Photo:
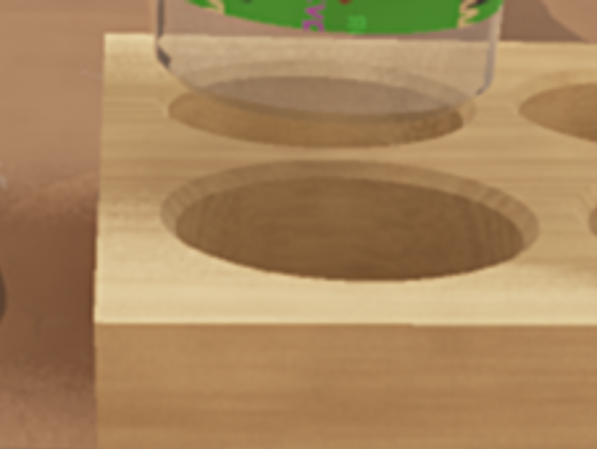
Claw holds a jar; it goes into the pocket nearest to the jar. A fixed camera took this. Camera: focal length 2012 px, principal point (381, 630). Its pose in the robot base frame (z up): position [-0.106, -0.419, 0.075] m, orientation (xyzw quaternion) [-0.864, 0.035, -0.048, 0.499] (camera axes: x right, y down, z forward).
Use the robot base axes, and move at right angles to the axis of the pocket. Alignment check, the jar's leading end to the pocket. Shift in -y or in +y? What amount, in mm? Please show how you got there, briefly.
Move right ≈ 4.2 mm, along [0.99, -0.10, 0.00]
Move away from the camera ≈ -5.3 mm, along [0.10, 0.99, 0.00]
y: 4.2 × -0.1 + -5.3 × 0.99 = -5.7 mm
Answer: -y, 5.7 mm
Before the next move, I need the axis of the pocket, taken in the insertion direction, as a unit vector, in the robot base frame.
[0.00, 0.00, -1.00]
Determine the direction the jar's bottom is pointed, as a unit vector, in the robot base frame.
[-0.03, 0.04, -1.00]
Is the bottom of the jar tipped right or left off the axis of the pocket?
left
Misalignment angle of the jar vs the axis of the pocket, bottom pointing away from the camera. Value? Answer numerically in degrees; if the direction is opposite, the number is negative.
+2
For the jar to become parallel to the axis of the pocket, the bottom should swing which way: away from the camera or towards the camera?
towards
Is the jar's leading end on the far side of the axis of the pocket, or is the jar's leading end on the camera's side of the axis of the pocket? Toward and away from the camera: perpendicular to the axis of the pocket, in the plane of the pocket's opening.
far side
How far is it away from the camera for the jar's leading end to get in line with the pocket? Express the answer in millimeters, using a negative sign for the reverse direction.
-5.3
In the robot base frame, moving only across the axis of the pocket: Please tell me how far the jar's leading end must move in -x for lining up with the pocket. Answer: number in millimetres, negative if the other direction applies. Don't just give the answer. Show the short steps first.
Move right ≈ 4.2 mm, along [0.99, -0.10, 0.00]
Move away from the camera ≈ -5.3 mm, along [0.10, 0.99, 0.00]
x: 4.2 × 0.99 + -5.3 × 0.1 = 3.6 mm
Answer: -3.6
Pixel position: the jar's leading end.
(323, 75)
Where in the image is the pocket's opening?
(350, 216)
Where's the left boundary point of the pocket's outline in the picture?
(175, 208)
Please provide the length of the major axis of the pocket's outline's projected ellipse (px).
349 px
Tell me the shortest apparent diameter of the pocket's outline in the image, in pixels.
111 px
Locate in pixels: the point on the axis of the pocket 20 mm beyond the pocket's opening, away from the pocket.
(356, 65)
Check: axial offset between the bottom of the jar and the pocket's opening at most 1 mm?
no
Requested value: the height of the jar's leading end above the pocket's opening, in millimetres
17.2 mm
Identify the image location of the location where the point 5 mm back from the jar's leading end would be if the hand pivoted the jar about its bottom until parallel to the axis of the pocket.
(325, 36)
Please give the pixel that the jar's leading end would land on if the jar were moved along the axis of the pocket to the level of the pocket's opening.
(319, 202)
